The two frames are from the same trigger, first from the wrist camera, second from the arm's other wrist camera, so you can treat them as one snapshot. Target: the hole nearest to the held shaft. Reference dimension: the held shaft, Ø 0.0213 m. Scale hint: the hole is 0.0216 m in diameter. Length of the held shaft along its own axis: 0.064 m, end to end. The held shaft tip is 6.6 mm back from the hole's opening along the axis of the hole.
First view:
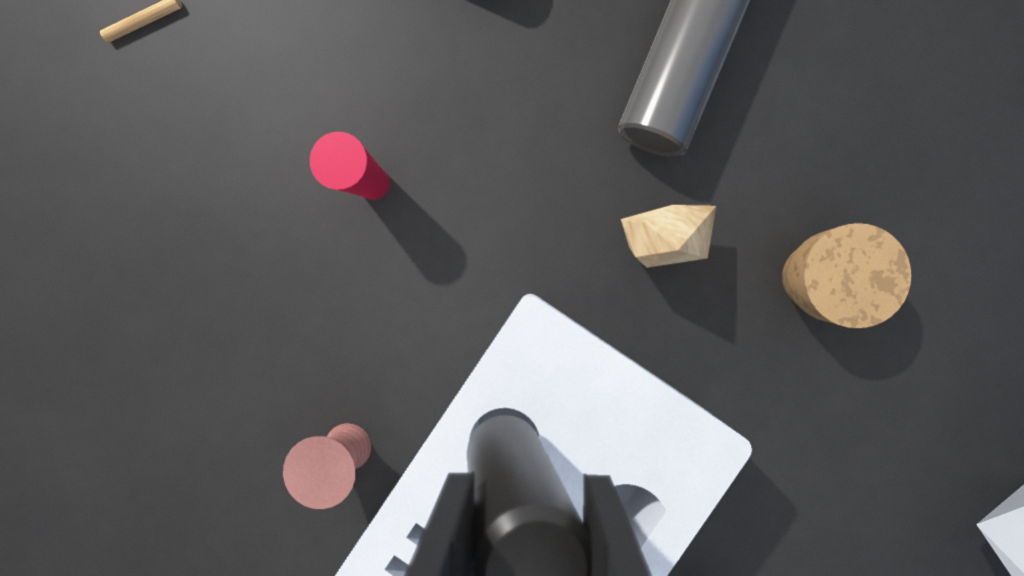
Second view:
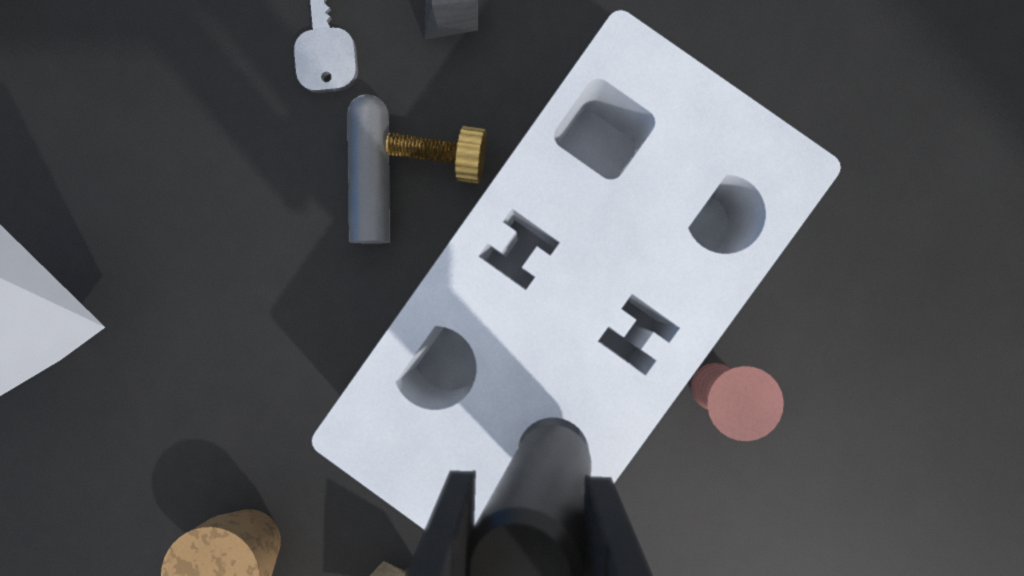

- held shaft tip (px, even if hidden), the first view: (503, 450)
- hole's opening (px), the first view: (504, 443)
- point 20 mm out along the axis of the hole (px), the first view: (501, 465)
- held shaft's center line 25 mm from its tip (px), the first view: (512, 483)
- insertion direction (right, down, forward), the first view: [0.03, -0.01, 1.00]
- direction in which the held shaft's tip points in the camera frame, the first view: [-0.10, -0.02, 0.99]
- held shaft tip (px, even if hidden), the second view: (554, 460)
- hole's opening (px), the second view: (553, 453)
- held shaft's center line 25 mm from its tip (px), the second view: (544, 491)
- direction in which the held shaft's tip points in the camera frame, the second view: [0.17, 0.01, 0.99]
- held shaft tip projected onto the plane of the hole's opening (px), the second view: (553, 453)
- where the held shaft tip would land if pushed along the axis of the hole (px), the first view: (504, 443)
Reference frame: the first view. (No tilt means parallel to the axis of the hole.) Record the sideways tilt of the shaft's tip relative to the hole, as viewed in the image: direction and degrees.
Left, 7.8°
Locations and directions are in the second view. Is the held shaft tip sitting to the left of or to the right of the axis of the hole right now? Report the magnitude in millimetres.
0 mm
